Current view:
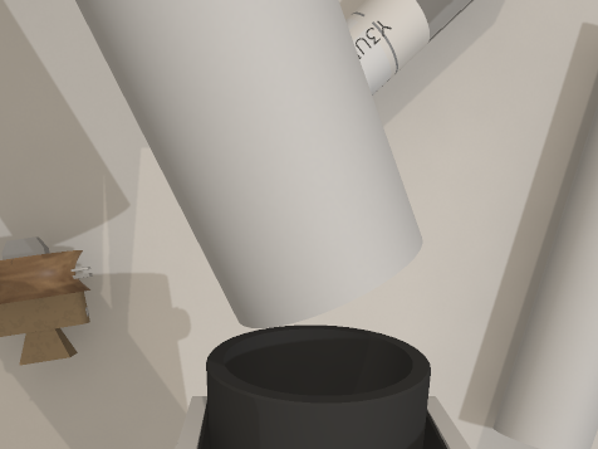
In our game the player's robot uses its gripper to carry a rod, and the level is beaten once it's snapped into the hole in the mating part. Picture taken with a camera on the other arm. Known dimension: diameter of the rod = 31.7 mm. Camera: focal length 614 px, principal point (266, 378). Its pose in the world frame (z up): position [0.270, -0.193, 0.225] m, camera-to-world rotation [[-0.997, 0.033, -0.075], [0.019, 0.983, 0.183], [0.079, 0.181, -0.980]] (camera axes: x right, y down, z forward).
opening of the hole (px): (317, 357)
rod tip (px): (326, 276)
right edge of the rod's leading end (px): (421, 237)
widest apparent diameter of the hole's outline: 188 px
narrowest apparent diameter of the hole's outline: 67 px
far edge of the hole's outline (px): (318, 328)
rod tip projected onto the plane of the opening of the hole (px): (322, 367)
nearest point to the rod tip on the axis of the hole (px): (319, 270)
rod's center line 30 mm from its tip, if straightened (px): (333, 66)
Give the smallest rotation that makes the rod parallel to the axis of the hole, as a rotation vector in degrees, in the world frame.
[1, -5, -24]
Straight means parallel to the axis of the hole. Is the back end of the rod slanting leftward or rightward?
It slants leftward.
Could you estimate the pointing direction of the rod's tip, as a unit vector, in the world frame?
[-0.42, 0.89, -0.20]
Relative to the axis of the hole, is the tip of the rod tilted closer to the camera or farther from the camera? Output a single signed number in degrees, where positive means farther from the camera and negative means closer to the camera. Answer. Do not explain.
+5
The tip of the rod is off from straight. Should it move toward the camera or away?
toward
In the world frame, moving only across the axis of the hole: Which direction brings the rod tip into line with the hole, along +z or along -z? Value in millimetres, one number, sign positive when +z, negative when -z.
-4.5
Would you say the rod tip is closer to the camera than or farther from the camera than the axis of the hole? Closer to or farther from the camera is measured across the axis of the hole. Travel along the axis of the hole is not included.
closer
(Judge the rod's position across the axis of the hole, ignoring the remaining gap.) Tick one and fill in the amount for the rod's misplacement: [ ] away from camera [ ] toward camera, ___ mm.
Toward camera, 4.5 mm
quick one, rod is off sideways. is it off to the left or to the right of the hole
to the right
